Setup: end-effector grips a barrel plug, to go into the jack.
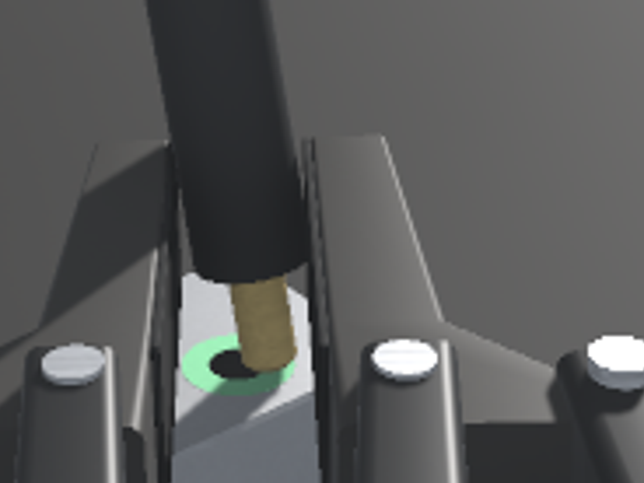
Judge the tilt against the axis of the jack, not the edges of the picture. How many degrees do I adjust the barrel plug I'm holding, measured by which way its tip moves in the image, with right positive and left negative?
-7.6°
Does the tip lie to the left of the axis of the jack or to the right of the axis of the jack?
Right
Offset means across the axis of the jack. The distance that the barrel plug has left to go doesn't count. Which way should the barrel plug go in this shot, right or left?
It should go left.
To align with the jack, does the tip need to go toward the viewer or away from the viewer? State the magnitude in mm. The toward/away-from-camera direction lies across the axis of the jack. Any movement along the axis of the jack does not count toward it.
0.8 mm away
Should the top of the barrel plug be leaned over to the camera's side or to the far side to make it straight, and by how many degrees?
To the camera's side, 6.3 degrees.
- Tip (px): x=270, y=363
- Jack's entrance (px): x=238, y=364
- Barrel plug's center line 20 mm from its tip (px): x=237, y=171
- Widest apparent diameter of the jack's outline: 59 px
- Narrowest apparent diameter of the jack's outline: 32 px
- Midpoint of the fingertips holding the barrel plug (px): x=241, y=211
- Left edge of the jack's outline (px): x=208, y=365
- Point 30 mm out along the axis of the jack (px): x=228, y=82
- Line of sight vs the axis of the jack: 58.3°
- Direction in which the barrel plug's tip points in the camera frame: [0.17, 0.96, 0.22]
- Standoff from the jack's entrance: 0.5 mm
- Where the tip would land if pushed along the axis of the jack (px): x=271, y=368
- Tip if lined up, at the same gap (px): x=237, y=360
